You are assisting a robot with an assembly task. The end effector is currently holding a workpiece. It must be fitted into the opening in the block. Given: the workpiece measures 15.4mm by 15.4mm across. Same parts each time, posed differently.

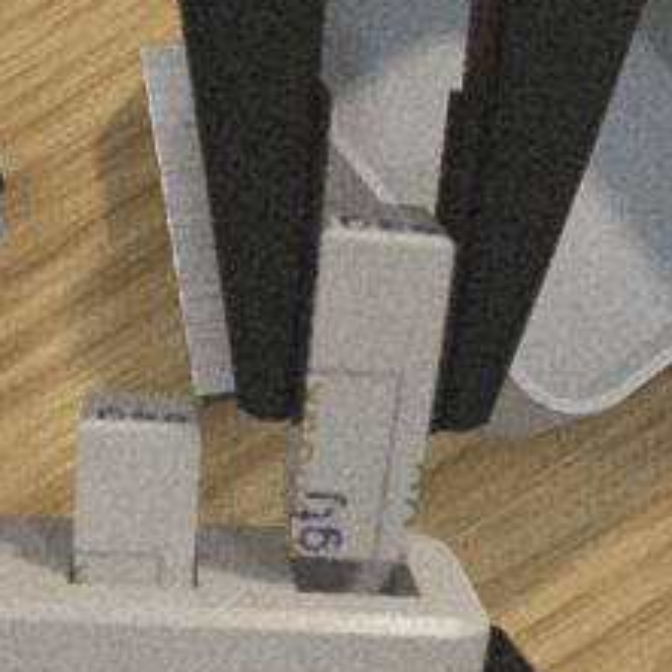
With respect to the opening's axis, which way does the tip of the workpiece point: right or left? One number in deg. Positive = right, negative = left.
-2
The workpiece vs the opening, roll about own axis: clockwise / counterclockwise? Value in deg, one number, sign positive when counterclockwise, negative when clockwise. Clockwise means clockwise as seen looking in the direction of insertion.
0
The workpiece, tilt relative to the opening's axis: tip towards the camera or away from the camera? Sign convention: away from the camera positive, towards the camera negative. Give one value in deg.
9

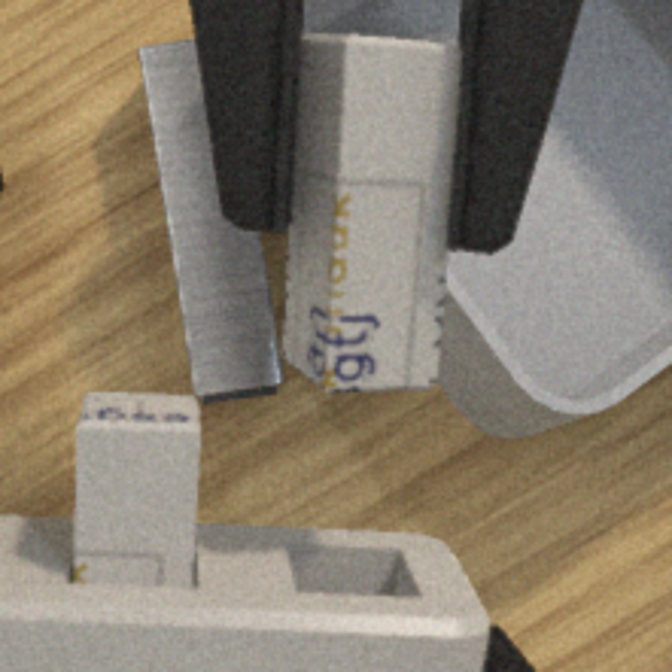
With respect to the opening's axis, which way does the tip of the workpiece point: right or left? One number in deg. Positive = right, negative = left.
1
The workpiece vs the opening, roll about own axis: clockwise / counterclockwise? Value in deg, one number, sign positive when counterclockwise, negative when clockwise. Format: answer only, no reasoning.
15
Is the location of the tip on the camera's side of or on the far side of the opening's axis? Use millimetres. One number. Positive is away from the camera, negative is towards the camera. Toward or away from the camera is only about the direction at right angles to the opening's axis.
2
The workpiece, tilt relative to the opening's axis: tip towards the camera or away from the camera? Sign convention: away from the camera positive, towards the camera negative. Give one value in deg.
2

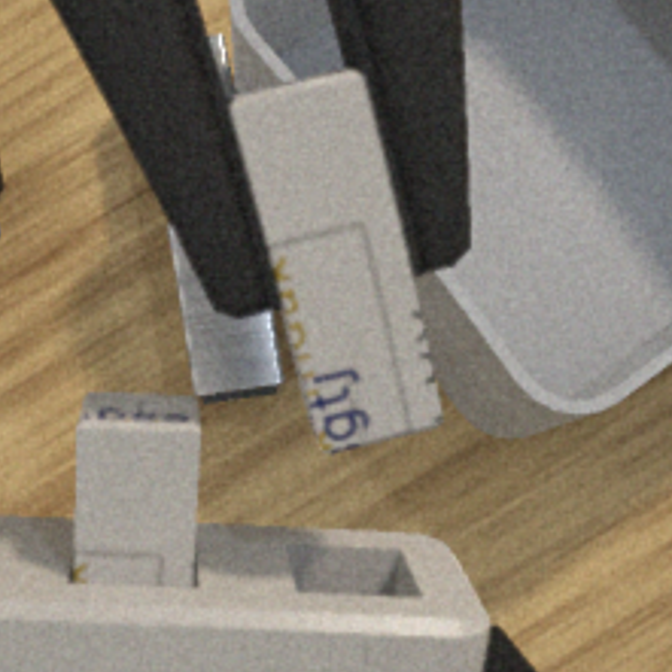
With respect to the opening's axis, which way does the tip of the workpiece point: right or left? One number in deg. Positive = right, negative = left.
18
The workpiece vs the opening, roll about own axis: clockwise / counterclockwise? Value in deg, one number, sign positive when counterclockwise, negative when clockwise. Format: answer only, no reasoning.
0
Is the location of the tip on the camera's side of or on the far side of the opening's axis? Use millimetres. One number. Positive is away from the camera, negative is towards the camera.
-5

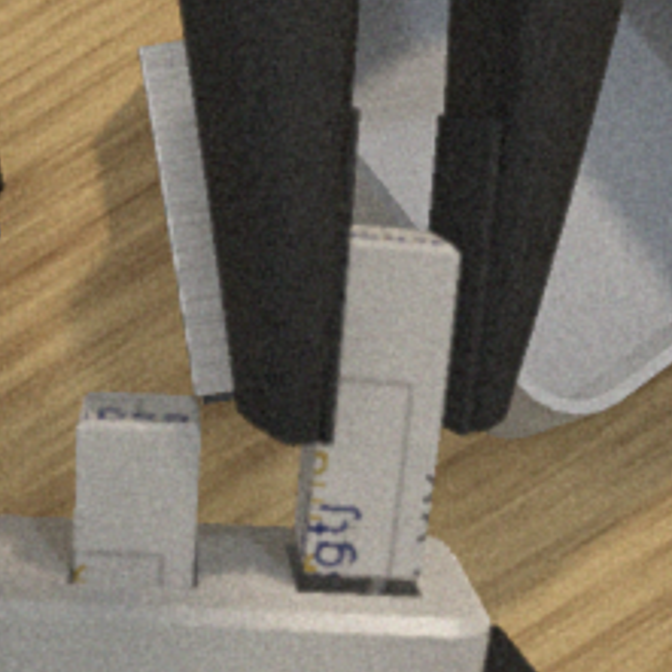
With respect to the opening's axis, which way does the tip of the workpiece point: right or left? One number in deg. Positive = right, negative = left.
0
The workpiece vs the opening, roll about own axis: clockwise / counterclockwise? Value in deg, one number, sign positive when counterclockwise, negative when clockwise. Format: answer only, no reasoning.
0
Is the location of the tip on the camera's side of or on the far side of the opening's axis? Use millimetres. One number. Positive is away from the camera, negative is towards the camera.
0
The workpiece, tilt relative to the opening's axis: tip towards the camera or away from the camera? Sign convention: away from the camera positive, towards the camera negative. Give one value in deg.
0

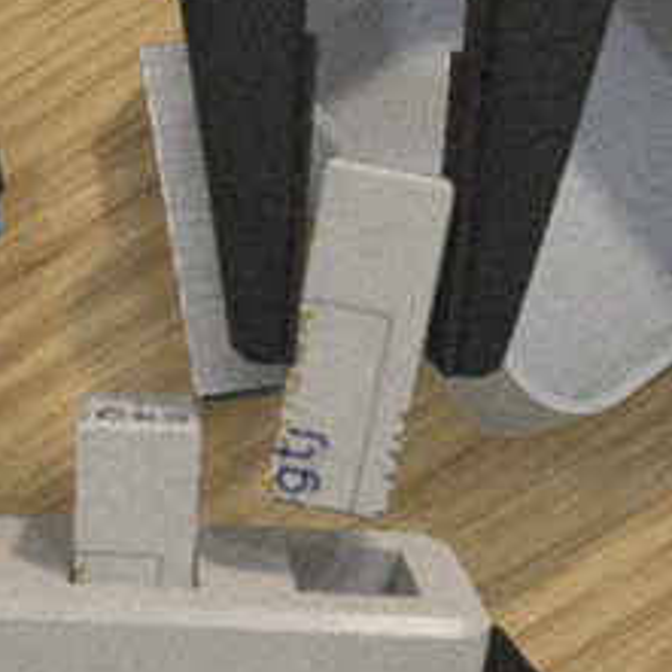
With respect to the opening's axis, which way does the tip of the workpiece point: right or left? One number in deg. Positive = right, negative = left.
-6
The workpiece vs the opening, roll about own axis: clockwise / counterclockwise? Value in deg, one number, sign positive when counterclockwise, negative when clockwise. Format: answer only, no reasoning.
-8
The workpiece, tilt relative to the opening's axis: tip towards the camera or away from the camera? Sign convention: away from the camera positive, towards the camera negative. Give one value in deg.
-1

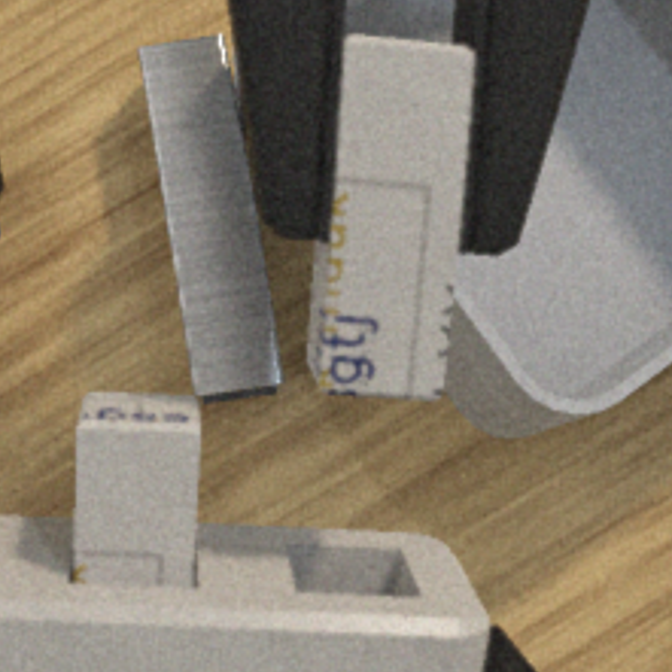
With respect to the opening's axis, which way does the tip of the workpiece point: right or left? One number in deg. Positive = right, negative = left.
0
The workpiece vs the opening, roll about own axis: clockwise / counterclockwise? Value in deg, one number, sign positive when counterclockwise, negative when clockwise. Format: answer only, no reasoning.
0
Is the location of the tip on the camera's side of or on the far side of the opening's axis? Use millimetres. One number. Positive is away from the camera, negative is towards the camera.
0
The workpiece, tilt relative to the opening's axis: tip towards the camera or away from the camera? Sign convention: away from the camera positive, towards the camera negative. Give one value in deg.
0

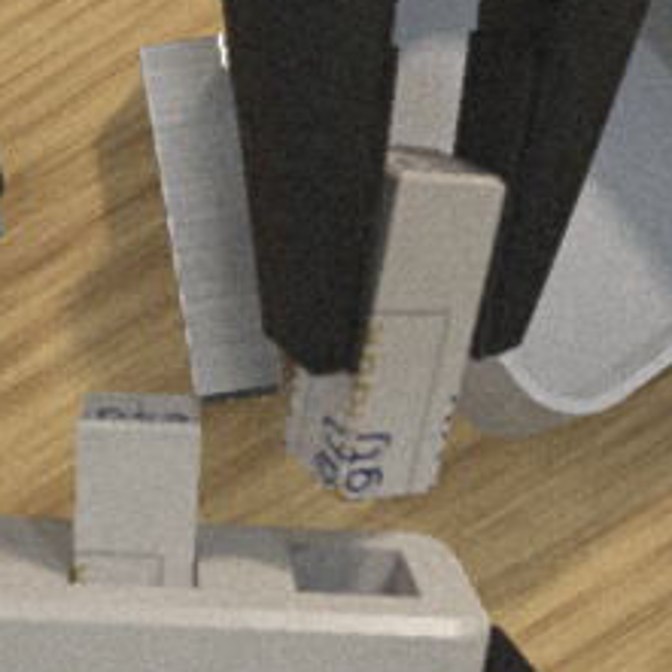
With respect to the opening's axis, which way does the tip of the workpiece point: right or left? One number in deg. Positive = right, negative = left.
-6
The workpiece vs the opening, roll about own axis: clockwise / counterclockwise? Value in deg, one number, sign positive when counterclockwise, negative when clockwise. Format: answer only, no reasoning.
23
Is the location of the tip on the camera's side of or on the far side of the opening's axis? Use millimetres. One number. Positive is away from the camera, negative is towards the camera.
4
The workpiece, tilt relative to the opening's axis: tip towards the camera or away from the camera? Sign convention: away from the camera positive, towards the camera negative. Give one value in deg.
8

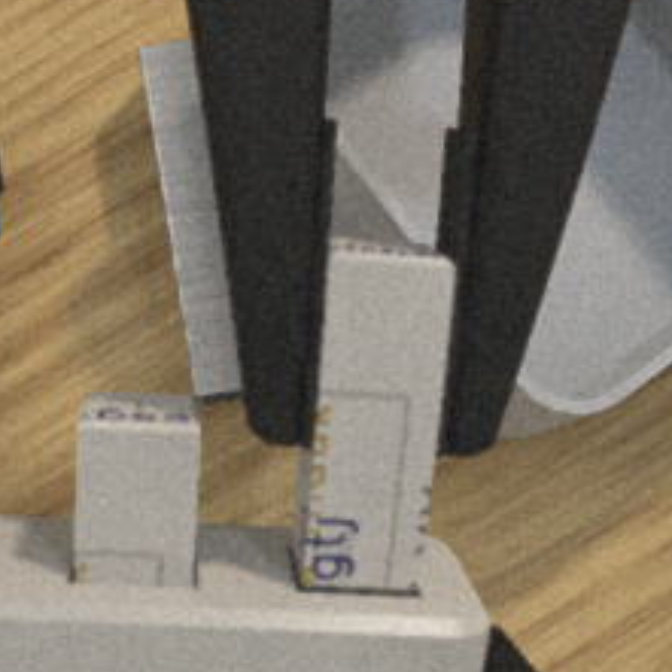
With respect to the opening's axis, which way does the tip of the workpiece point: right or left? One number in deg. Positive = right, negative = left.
0
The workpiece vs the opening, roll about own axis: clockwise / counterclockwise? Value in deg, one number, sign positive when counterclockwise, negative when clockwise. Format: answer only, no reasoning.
0
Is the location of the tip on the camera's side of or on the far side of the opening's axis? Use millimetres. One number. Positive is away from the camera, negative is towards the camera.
0
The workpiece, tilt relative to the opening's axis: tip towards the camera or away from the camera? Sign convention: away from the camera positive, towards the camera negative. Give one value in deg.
0
